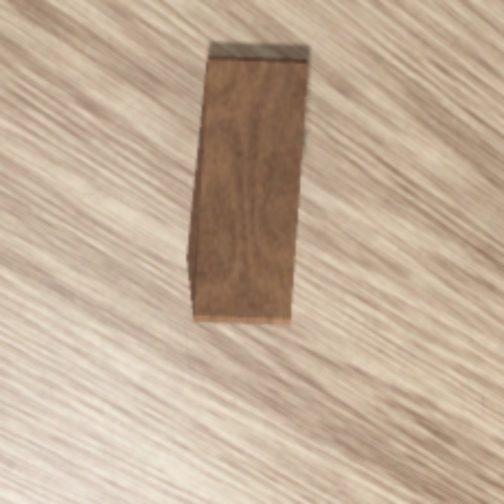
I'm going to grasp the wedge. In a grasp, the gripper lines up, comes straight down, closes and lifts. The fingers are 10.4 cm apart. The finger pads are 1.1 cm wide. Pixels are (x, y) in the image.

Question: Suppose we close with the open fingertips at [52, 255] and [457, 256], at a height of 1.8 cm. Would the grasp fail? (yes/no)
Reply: no
